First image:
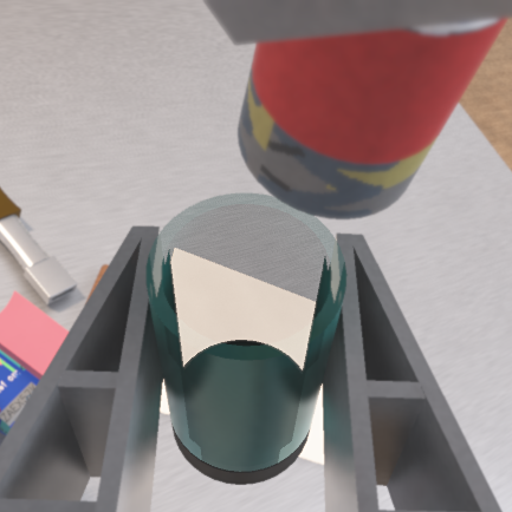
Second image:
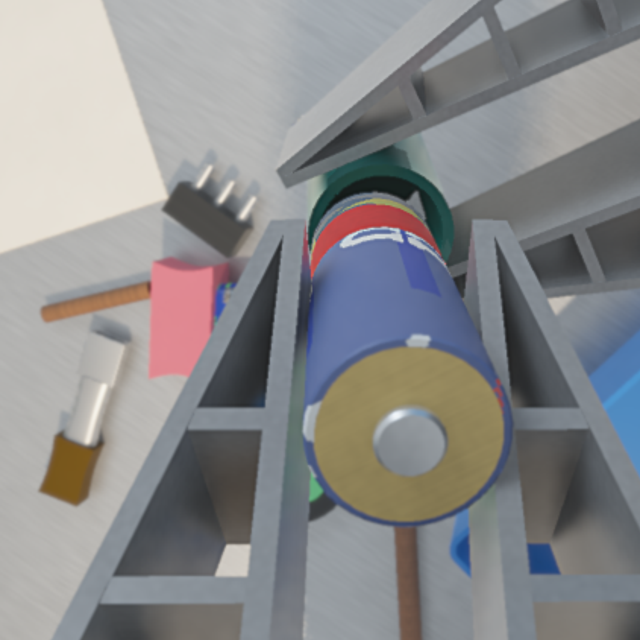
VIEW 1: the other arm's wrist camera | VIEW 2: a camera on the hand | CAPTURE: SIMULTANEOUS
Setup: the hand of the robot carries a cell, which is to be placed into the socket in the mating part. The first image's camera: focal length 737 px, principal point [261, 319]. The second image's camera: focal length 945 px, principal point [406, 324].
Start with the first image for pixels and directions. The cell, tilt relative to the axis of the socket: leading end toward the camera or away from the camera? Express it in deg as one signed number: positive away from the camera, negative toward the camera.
3
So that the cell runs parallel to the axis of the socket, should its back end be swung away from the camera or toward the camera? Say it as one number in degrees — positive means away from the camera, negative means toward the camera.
3
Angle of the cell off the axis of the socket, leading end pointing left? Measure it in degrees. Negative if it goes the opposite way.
8
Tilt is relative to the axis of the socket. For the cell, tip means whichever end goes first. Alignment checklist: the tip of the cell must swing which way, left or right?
right
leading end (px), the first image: [326, 146]
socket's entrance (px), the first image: [246, 270]
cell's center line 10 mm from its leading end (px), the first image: [364, 49]
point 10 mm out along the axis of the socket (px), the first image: [248, 208]
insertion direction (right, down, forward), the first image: [-0.04, 0.50, 0.87]
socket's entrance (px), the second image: [381, 235]
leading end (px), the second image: [372, 252]
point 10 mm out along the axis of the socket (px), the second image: [386, 265]
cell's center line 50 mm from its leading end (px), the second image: [409, 437]
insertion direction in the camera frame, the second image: [-0.09, -0.46, 0.88]
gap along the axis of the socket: 19 mm
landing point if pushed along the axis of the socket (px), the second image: [364, 197]
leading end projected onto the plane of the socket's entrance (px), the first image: [305, 275]
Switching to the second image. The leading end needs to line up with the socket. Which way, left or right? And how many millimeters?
right, 1 mm
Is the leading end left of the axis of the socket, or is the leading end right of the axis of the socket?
left
